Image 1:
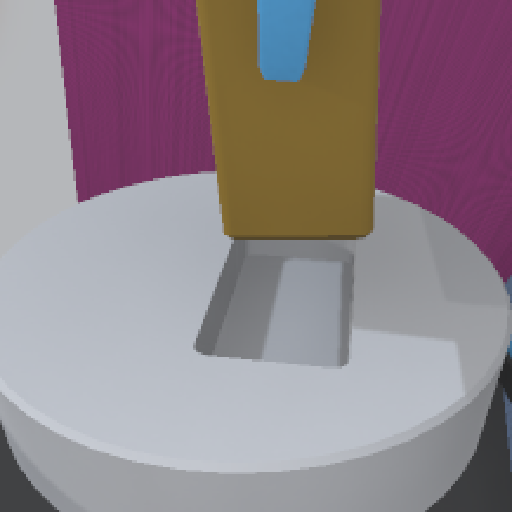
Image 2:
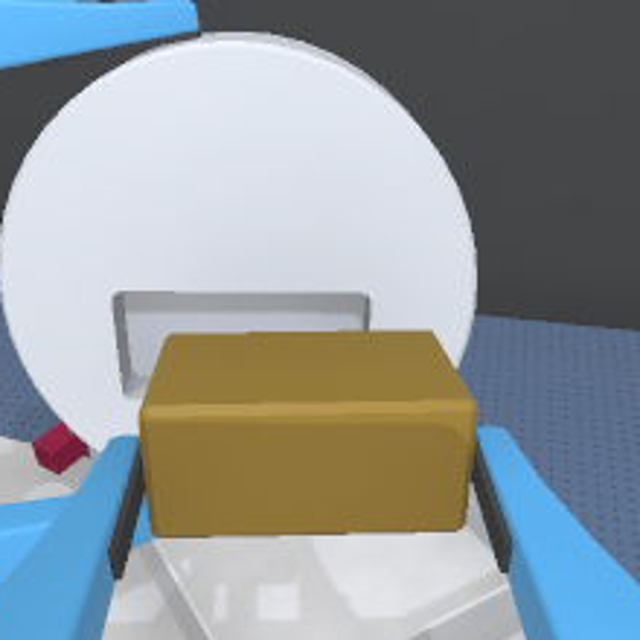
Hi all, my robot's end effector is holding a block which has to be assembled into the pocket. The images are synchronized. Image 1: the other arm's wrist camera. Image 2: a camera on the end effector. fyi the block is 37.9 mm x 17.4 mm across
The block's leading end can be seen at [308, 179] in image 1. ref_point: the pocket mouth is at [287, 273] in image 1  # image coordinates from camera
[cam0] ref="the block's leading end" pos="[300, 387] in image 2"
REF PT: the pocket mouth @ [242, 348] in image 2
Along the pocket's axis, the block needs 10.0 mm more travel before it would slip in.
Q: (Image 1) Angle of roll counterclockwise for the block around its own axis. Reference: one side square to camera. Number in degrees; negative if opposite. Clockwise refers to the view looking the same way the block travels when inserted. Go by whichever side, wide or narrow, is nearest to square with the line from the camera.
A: -5

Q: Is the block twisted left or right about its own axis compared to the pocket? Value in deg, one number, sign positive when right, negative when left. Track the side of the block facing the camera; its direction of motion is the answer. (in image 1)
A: 1

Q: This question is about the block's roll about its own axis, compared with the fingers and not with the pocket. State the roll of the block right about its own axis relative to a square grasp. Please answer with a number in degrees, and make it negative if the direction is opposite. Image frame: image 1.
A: -1

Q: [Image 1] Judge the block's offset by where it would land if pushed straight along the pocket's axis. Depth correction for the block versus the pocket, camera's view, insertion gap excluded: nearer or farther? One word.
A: nearer

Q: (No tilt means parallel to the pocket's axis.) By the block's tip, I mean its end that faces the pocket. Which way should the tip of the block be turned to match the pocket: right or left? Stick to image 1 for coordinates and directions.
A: Left

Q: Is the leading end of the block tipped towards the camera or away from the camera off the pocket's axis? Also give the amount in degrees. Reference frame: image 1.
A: 1° towards

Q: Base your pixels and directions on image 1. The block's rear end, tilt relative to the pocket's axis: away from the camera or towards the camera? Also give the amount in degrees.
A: 1° away

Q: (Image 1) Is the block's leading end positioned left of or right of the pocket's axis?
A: Right

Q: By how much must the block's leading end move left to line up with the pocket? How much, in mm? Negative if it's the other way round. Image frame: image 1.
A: 2.2
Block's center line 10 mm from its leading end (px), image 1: [305, 106]
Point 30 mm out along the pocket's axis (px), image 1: [297, 38]
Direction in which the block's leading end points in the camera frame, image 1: [0.09, 0.81, 0.58]
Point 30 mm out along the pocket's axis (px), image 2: [231, 450]
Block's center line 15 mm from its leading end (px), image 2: [304, 431]
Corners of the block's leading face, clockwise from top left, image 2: [171, 338], [427, 333], [420, 432], [179, 437]
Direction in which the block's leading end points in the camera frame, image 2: [-0.03, -0.47, 0.88]
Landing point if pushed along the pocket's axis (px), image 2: [299, 357]
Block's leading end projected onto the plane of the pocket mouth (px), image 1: [304, 243]
